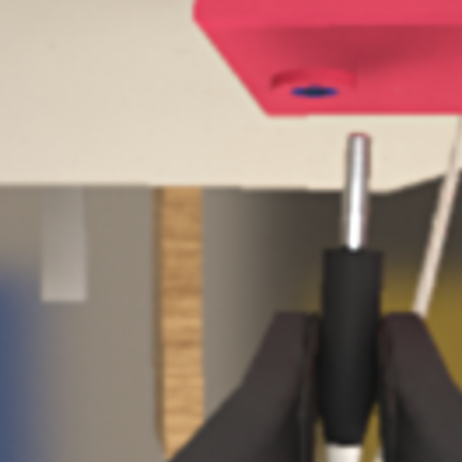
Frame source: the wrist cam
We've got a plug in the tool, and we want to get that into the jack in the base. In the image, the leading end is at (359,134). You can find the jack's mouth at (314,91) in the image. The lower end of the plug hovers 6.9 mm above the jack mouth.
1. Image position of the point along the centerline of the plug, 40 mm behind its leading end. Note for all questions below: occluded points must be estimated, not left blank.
(346,392)
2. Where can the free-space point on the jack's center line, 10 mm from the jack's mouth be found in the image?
(314,154)
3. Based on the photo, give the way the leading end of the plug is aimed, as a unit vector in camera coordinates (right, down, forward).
[0.05, -1.00, -0.02]
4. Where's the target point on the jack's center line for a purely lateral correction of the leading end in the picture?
(314,135)
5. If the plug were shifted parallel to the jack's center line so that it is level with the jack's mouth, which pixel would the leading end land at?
(359,91)
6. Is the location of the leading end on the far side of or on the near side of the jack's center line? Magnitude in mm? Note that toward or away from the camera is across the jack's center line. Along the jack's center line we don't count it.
Unclear from this view: probably between 6 mm to the near side and 5 mm to the far side. A closer look or another angle would help.
